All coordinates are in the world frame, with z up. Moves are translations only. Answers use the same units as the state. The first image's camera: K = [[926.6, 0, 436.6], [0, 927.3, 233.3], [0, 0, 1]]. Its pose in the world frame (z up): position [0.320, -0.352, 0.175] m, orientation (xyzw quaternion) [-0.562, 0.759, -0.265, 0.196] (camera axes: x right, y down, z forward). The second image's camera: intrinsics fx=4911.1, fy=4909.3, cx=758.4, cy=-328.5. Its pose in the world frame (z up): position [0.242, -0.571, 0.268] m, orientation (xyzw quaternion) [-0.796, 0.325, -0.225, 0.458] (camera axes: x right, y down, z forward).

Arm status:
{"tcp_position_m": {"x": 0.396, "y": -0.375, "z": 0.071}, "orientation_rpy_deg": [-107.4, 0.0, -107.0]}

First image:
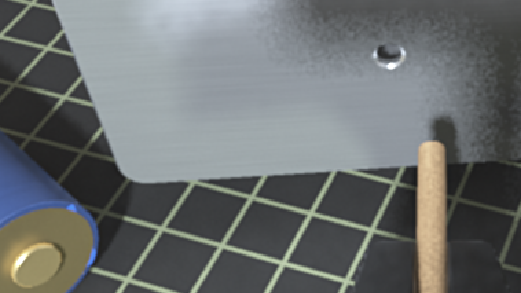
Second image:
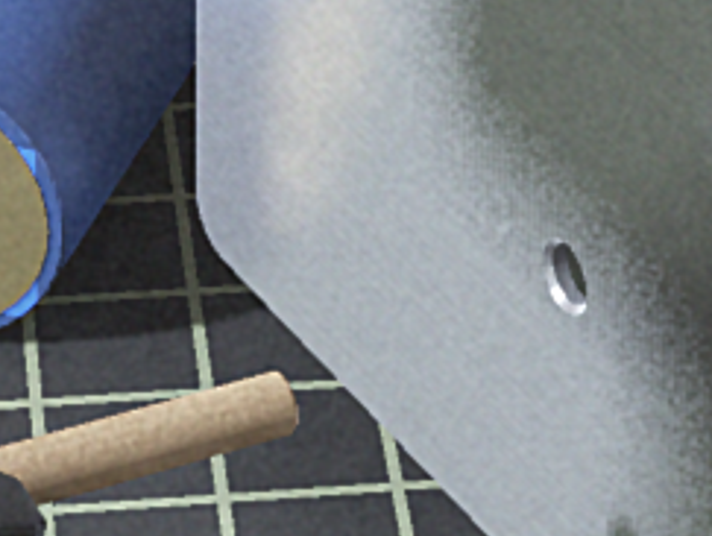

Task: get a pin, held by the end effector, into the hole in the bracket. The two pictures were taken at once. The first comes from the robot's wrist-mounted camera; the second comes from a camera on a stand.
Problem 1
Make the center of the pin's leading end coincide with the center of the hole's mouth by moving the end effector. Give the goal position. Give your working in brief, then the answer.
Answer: Now at {"x": 0.396, "y": -0.375, "z": 0.071}
Move by {"x": 0.026, "y": 0.000, "z": -0.002}
x: 0.396 + 0.026 = 0.422
y: -0.375 + 0.000 = -0.375
z: 0.071 - 0.002 = 0.069
=> {"x": 0.422, "y": -0.375, "z": 0.069}
